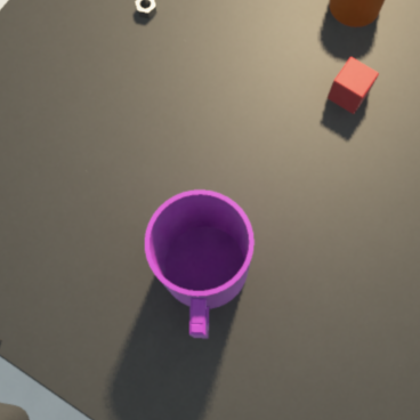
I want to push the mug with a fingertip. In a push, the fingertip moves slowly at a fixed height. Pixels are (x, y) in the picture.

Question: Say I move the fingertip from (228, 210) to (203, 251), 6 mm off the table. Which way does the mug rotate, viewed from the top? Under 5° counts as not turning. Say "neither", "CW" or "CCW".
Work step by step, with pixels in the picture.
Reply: In the picture, it goes mostly down.
The center of mass is at (202, 263). Projected to the push's height, it's at (204, 271).
The push's line passes left of the center of mass.
Pushing down, left of the center of mass, turns it counterclockwise.
Answer: CCW
